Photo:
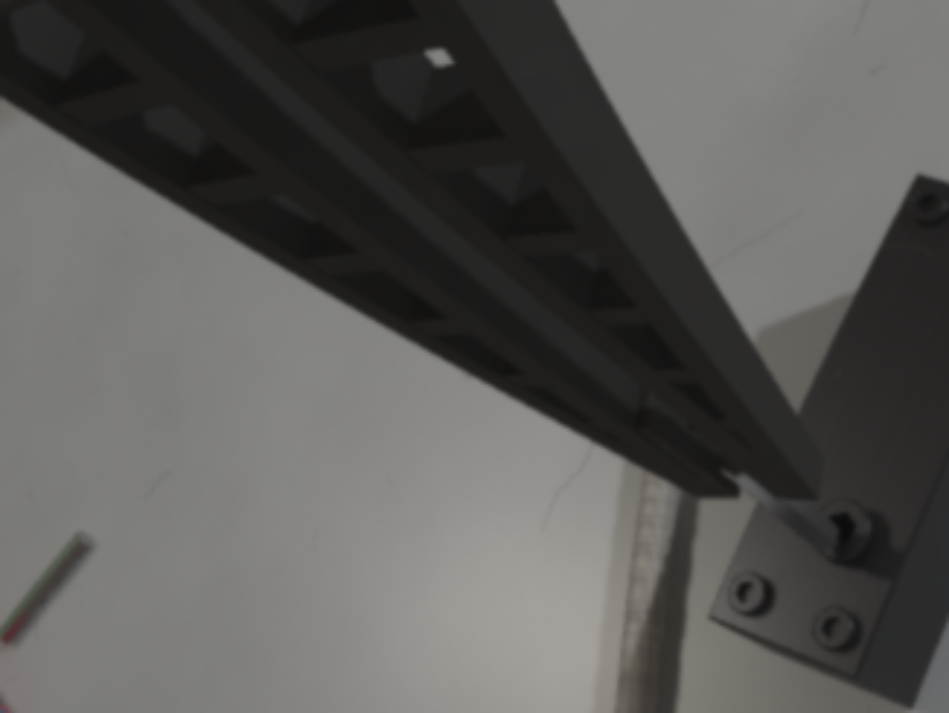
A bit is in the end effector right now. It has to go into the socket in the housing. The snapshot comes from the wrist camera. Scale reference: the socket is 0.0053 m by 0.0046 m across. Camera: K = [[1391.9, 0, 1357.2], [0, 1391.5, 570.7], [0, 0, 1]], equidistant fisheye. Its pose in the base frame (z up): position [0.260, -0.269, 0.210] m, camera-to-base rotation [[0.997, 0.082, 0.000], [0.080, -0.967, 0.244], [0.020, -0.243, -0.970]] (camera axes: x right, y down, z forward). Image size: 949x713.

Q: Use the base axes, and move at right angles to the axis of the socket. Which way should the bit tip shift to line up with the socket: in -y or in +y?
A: +y
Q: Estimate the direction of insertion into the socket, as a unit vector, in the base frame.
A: [0.00, 0.00, -1.00]
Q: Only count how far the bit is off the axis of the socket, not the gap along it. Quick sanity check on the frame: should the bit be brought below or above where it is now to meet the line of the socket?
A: Above
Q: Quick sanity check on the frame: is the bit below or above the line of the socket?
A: Below
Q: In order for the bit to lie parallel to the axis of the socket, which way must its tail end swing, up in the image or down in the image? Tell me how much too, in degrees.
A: Up, 1 degree
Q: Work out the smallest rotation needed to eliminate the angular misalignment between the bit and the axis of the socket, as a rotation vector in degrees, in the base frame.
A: [-1, -3, 0]
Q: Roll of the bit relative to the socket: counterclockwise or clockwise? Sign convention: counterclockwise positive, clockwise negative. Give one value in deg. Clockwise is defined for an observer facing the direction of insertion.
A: +18
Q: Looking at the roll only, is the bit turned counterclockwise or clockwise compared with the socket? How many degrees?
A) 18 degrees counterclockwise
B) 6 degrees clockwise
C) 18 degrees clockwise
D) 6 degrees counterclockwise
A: A
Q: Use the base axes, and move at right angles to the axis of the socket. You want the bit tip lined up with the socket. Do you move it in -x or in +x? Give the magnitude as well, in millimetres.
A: +x, 0.8 mm
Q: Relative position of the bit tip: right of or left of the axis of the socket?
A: Left
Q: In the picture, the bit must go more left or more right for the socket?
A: More right
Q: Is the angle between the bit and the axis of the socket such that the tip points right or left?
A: Left
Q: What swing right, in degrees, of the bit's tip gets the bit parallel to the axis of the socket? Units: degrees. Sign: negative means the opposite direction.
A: +3
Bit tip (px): (823,536)
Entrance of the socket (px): (839,528)
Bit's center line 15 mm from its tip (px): (790,507)
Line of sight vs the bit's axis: 22 degrees
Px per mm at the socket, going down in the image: 7.0
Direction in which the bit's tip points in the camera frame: [-0.08, 0.22, 0.97]
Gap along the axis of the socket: 3.3 mm
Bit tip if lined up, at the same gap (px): (831,522)
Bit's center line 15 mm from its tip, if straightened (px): (784,505)
